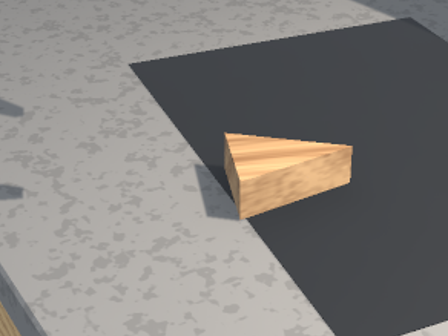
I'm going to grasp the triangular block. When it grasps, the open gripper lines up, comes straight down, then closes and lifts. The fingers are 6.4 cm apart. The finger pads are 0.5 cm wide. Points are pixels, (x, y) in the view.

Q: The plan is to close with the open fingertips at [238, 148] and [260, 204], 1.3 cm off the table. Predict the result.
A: It's held firmly, and lifts cleanly.
